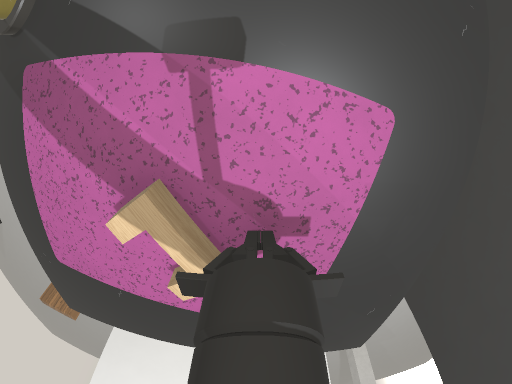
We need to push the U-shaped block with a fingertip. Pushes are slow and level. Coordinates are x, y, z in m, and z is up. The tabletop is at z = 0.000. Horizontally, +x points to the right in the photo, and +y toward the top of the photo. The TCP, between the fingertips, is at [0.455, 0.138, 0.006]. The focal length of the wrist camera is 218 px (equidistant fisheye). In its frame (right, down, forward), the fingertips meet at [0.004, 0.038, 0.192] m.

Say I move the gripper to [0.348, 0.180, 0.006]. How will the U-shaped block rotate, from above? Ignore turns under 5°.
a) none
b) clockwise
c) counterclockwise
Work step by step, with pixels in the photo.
The push goes from [260, 234] to [140, 191].
In the photo, it goes mostly left.
The center of mass is at [174, 245]. Projected to the push's height, it's at [177, 240].
The push's line passes above the center of mass.
Pushing left, above the center of mass, turns it counterclockwise.
Answer: c

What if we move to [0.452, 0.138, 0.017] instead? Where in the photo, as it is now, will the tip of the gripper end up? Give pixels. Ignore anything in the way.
[256, 242]

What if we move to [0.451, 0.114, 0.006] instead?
[256, 254]
